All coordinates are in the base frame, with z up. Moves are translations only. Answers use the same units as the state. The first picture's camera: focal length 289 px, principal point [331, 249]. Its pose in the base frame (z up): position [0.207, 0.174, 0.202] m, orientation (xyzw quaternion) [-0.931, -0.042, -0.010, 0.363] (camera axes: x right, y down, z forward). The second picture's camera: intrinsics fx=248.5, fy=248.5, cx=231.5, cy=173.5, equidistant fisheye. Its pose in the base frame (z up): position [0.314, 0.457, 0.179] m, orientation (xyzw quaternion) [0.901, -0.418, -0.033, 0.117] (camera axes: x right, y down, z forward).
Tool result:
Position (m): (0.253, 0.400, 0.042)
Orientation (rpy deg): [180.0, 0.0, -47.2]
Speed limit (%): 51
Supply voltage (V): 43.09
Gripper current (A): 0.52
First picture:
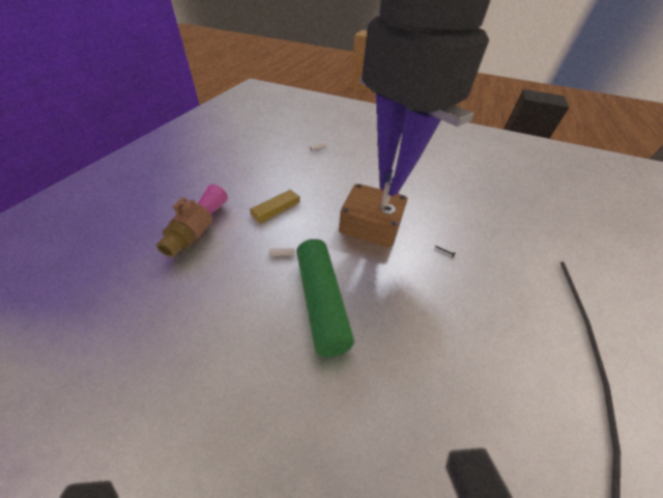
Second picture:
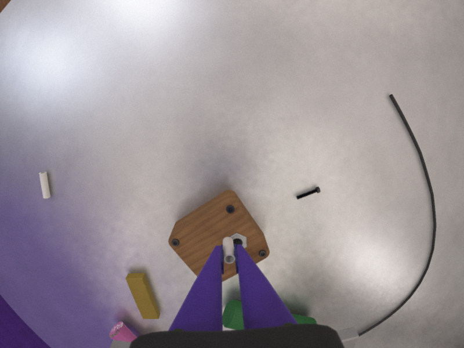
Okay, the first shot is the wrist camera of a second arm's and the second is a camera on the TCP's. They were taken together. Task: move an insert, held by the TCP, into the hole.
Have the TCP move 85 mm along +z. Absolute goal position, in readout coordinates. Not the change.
(0.253, 0.400, 0.127)
